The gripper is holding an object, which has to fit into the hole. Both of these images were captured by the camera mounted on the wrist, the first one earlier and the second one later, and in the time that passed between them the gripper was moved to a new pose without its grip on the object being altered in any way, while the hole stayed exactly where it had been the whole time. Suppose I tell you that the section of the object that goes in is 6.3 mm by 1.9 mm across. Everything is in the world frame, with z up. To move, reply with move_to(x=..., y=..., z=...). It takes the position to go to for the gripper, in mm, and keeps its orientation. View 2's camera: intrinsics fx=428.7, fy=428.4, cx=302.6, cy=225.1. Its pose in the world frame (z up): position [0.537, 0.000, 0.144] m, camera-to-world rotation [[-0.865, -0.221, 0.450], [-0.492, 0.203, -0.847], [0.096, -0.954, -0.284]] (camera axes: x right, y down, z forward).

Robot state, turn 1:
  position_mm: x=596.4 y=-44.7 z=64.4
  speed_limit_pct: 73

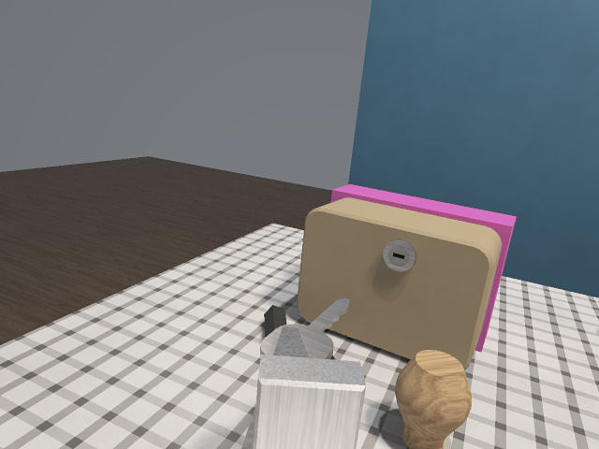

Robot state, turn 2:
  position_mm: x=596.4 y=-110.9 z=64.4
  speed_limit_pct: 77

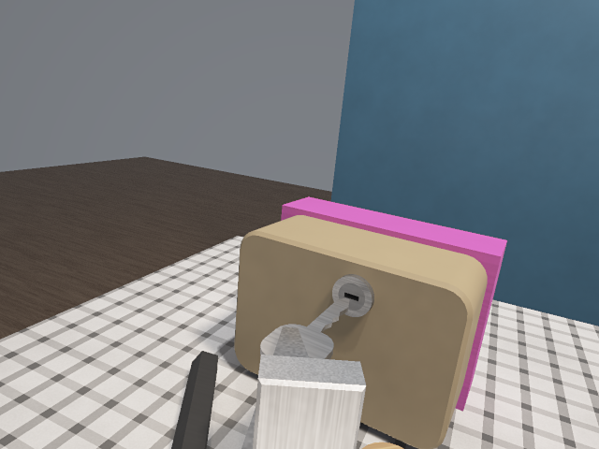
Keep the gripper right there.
move_to(x=596.4, y=-110.9, z=64.4)

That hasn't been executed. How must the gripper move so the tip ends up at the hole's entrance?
move_to(x=597.6, y=-118.6, z=62.9)
